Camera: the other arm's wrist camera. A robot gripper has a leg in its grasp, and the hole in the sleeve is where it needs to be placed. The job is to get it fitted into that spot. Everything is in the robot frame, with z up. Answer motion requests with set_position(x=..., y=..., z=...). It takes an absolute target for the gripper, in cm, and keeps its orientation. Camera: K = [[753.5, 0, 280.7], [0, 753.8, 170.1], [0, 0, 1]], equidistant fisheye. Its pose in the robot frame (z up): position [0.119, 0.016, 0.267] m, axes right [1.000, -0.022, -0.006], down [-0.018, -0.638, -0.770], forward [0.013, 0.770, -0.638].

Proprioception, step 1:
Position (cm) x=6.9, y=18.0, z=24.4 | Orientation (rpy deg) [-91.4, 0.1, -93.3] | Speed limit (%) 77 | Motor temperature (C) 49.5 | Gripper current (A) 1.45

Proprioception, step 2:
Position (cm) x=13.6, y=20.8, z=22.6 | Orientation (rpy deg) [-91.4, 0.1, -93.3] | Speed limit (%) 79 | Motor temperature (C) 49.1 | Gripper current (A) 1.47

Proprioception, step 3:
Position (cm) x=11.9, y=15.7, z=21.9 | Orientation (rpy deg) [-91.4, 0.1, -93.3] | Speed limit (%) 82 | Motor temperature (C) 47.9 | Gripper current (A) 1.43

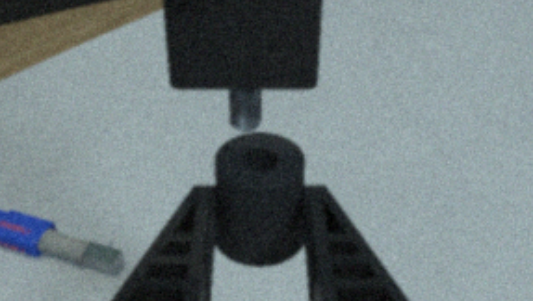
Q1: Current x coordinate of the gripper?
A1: 11.9
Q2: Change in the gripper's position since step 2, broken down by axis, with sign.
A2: x=-1.7, y=-5.1, z=-0.7
